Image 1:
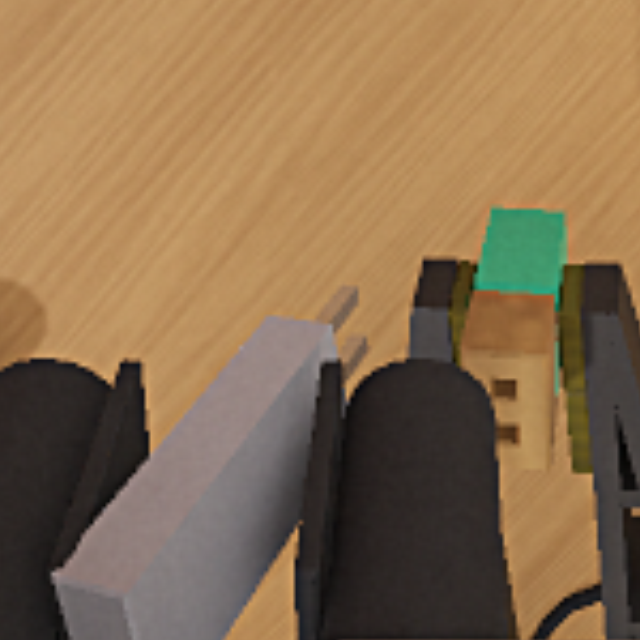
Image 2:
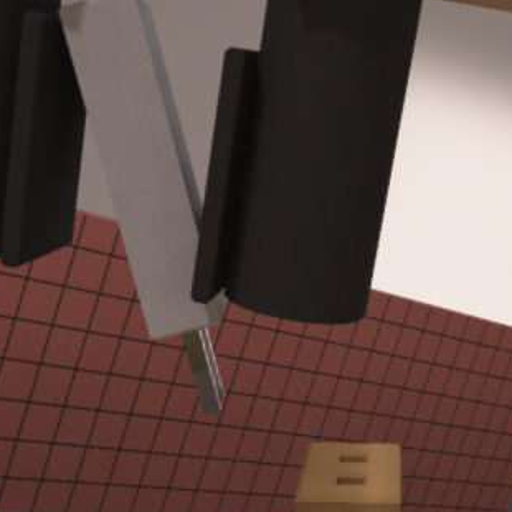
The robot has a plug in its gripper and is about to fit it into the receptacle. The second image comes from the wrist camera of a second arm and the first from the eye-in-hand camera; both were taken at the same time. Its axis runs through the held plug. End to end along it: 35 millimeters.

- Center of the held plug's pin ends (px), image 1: (355, 317)
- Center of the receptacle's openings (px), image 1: (505, 413)
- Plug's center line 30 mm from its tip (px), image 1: (155, 588)
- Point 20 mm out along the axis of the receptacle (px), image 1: (473, 604)
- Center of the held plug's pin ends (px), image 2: (214, 403)
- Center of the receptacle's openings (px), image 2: (351, 467)
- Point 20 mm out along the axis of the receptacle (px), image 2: (352, 219)
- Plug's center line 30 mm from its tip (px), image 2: (123, 70)
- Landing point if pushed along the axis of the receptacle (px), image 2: (214, 423)
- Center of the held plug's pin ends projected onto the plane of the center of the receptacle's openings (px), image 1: (360, 303)
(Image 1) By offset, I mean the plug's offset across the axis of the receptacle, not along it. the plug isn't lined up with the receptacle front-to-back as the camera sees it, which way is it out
forward, toward the camera
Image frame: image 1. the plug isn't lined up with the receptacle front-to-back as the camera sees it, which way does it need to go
back, away from the camera
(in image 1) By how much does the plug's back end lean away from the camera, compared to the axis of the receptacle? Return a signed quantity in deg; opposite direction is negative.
+3
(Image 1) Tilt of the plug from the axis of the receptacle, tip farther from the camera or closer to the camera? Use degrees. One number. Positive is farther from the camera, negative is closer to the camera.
-3
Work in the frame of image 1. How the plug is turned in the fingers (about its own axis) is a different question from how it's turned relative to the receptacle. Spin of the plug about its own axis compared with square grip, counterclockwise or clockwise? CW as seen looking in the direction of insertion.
Counterclockwise
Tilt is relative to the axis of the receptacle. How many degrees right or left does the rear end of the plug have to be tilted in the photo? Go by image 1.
13° right.
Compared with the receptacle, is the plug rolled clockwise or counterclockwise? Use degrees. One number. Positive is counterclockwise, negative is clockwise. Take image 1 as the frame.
+6
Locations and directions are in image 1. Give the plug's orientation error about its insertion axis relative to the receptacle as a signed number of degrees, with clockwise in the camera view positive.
-6°
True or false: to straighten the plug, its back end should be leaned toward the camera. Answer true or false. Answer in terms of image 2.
true
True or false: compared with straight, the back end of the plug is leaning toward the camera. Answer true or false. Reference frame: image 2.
false
